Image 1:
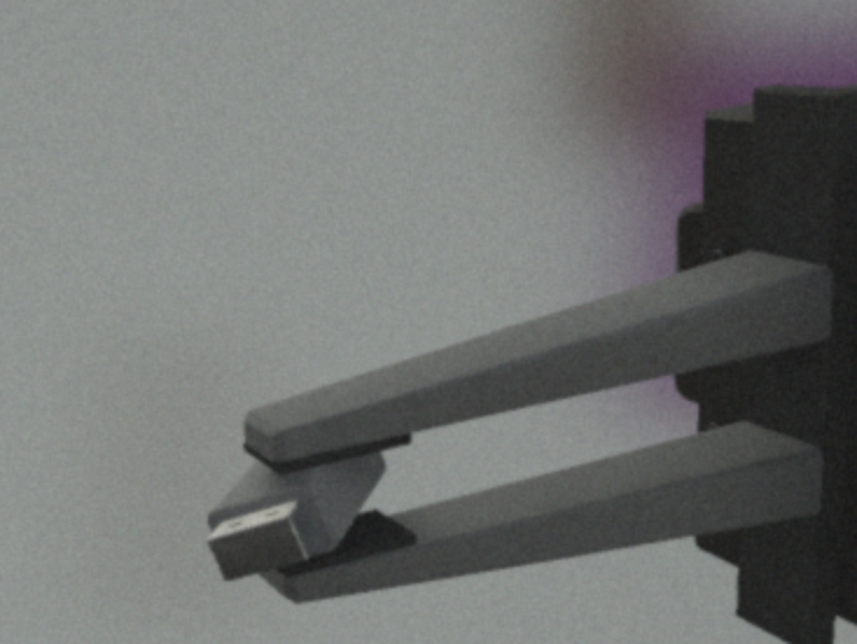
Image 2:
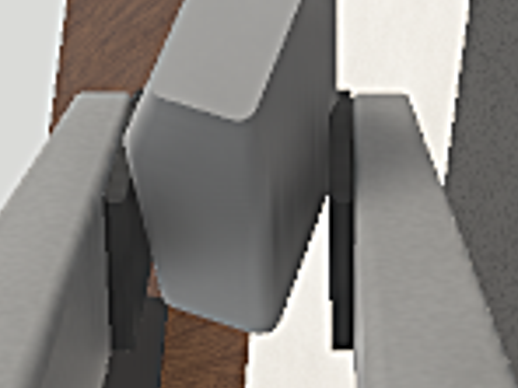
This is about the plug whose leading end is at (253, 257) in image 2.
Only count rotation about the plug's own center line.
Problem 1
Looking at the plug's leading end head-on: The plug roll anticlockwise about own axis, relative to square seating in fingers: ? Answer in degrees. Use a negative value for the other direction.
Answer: 19.0
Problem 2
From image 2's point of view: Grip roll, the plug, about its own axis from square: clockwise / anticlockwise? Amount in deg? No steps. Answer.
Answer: 19.0° clockwise
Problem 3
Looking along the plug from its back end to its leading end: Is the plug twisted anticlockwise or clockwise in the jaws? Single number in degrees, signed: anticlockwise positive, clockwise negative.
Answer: -19.0
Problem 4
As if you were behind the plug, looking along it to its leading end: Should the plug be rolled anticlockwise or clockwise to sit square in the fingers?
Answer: anticlockwise
